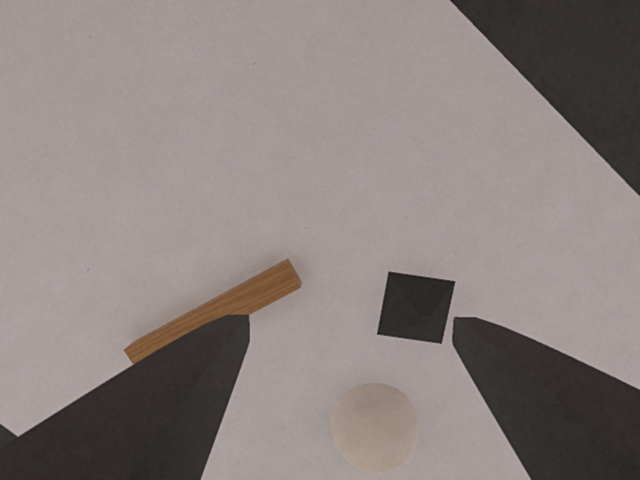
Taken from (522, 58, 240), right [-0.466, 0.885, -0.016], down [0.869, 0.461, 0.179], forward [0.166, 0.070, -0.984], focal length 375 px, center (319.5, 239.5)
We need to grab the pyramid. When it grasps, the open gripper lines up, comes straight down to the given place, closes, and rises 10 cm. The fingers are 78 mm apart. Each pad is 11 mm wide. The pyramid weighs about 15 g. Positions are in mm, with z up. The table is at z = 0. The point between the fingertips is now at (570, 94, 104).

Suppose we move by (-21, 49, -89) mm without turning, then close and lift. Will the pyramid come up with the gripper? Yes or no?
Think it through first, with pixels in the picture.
Open fingertips: (364, 275) and (491, 276)
Their height above the table: 15 mm
Way in: clear.
Between the pads: nothing. They close 10 mm to the side of it.
Answer: No

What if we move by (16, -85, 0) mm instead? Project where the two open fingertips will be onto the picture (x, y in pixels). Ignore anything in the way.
(30, 263) and (236, 265)

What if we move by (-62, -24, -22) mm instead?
(274, 156) and (464, 157)

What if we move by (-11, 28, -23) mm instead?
(326, 312) and (501, 314)

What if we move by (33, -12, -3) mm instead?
(189, 378) and (382, 381)

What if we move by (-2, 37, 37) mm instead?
(340, 427) and (606, 431)

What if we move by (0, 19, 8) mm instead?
(291, 359) and (504, 362)

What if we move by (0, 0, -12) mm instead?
(255, 315) and (443, 317)

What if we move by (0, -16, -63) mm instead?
(246, 267) and (388, 268)
